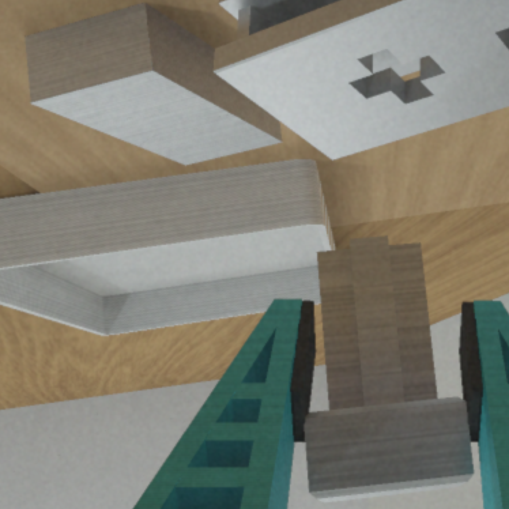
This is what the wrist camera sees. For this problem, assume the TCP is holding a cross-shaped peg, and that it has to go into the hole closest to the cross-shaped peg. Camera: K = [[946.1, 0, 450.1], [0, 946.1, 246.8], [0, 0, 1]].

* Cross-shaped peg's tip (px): (369, 252)
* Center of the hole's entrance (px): (396, 77)
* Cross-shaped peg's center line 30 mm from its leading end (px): (385, 429)
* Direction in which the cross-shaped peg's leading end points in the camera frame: [-0.11, -0.96, 0.27]
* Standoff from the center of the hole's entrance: 38.0 mm
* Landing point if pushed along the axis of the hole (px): (369, 65)
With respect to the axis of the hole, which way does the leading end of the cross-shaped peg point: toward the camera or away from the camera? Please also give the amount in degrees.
Toward, 8°
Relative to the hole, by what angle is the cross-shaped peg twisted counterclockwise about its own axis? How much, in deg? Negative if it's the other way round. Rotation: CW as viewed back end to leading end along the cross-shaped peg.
-31
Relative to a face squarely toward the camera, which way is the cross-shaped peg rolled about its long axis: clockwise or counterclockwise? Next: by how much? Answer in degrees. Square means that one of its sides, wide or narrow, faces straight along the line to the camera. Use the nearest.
Clockwise, 1°
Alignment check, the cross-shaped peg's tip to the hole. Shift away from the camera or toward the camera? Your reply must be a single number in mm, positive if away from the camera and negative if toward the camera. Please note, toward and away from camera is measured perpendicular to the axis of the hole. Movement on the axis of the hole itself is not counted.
3.9
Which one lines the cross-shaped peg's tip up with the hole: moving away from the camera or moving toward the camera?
Away
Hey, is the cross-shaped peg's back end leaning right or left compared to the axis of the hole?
Right
